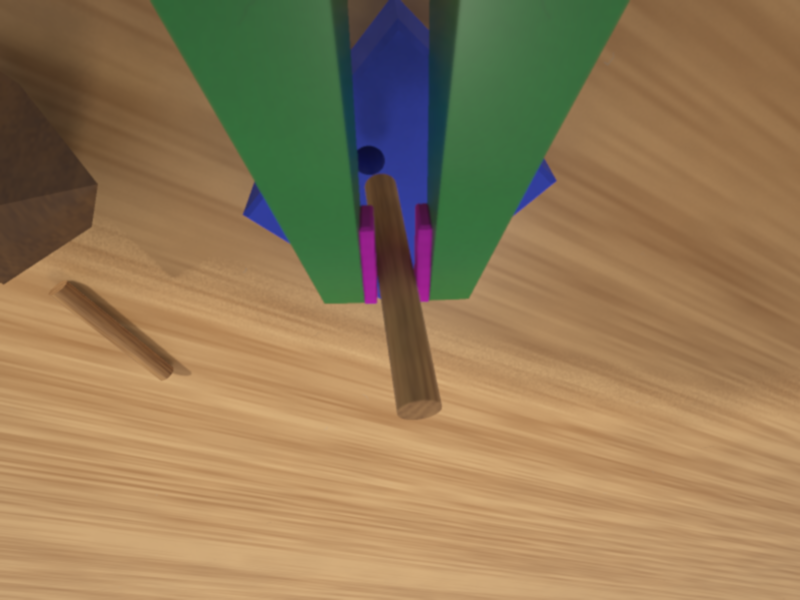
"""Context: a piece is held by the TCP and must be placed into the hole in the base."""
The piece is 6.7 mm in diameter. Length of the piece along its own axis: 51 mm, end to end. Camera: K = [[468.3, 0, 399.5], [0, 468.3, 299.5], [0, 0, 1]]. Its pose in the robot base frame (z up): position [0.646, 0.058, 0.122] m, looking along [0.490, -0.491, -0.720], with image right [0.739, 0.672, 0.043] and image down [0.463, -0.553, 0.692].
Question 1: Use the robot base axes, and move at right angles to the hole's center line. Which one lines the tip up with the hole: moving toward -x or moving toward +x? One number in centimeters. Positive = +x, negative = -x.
-0.19
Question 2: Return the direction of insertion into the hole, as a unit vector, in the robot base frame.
[0.00, 0.00, -1.00]
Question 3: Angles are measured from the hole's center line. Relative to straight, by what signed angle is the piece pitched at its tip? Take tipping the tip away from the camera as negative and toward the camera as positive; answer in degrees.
+9°
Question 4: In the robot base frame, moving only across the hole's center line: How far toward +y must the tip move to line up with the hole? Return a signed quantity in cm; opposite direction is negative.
-0.16
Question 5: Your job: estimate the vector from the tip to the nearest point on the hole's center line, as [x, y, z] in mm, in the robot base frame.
[-1.9, -1.6, 0.0]
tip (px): [380, 186]
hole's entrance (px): [369, 160]
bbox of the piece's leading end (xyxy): [364, 173, 396, 198]
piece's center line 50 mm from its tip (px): [418, 404]
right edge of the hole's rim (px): [385, 160]
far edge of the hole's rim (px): [369, 175]
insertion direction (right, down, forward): [-0.04, -0.69, 0.72]
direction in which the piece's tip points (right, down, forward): [-0.14, -0.79, 0.60]
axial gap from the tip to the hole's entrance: 1.14 cm
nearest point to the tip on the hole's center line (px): [368, 186]
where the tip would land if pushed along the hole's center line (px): [379, 160]
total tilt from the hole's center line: 11 degrees
